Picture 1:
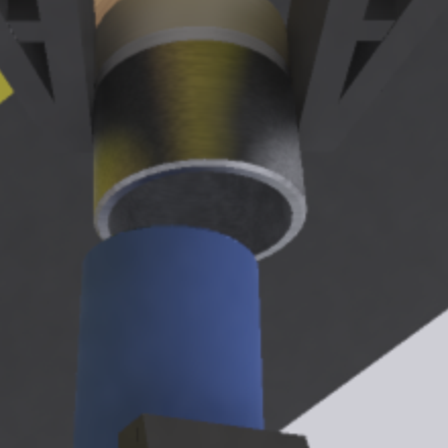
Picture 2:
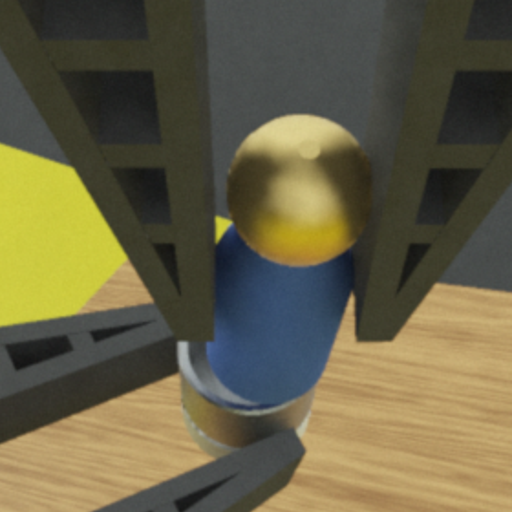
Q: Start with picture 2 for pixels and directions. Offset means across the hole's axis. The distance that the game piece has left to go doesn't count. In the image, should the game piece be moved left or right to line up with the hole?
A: Left
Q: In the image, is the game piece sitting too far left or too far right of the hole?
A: Right
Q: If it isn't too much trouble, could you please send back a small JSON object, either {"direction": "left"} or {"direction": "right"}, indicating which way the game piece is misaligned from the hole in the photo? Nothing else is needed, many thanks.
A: {"direction": "right"}
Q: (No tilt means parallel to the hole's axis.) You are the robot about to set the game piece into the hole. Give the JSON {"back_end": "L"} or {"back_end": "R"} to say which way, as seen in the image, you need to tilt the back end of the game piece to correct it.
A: {"back_end": "L"}
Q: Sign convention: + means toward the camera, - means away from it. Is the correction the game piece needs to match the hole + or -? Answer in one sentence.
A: The correction is -.
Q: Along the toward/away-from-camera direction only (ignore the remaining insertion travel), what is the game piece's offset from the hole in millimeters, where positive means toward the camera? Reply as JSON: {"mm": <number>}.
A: {"mm": 2.1}
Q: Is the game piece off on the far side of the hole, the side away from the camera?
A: No
